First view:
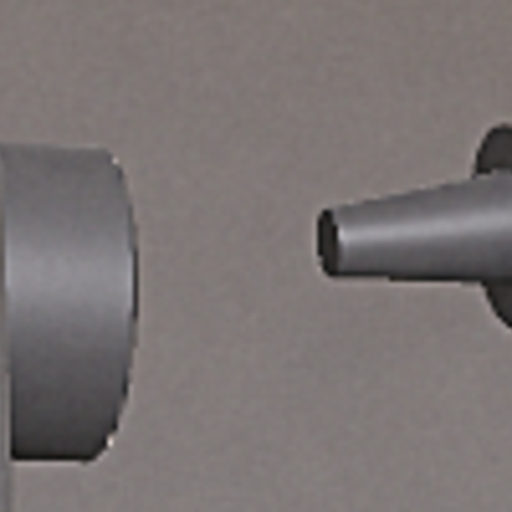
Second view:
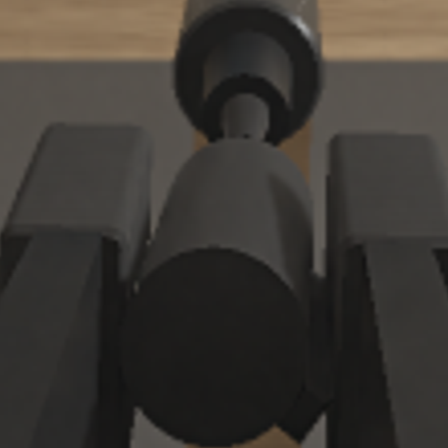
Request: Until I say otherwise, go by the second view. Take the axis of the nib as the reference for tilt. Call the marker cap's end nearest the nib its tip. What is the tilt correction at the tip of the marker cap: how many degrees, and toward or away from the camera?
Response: 7° toward the camera
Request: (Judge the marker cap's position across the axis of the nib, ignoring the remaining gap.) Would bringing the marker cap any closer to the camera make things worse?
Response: No
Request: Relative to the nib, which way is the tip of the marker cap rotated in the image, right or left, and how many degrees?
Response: Right, 2 degrees
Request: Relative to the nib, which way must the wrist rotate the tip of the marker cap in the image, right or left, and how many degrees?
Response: Left, 2 degrees
